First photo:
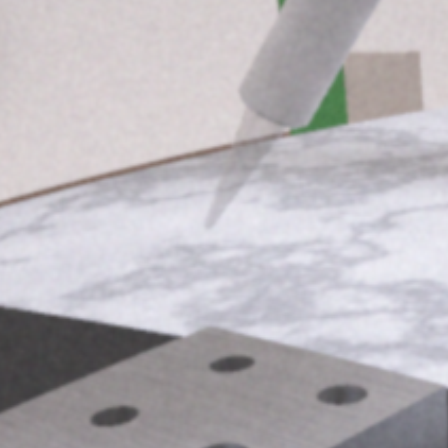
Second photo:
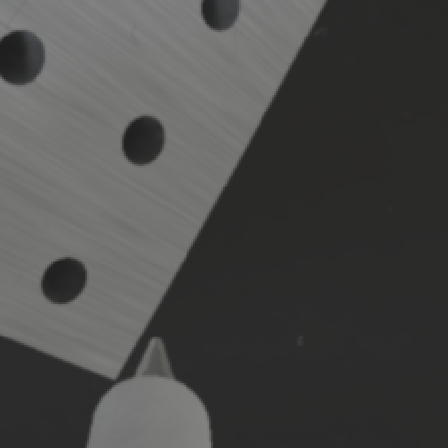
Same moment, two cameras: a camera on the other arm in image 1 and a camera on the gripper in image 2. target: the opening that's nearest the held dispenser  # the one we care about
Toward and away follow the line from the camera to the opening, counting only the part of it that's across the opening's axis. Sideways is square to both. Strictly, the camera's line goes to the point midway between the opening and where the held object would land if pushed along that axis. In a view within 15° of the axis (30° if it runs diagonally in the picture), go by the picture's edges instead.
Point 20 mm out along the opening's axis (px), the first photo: (218, 255)
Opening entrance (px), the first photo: (232, 364)
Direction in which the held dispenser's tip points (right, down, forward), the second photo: [0.00, -0.14, 0.99]
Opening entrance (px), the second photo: (64, 280)
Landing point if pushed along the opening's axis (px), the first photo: (224, 363)
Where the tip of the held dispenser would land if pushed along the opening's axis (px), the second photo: (72, 280)
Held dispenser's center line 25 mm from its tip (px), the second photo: (150, 429)
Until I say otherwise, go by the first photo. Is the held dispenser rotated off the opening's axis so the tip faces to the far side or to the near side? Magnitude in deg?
Far side, 17 deg
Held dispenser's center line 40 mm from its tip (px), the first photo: (319, 24)
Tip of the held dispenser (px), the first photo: (207, 226)
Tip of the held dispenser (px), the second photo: (156, 343)
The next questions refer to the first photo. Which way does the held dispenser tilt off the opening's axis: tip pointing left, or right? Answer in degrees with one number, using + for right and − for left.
-31
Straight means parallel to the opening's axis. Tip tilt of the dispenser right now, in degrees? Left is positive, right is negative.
+31°
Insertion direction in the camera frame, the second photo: [-0.57, -0.21, 0.80]
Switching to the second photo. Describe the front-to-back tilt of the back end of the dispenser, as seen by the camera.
Leaning toward the camera
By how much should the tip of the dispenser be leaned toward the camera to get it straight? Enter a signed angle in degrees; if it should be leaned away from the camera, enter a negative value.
30°
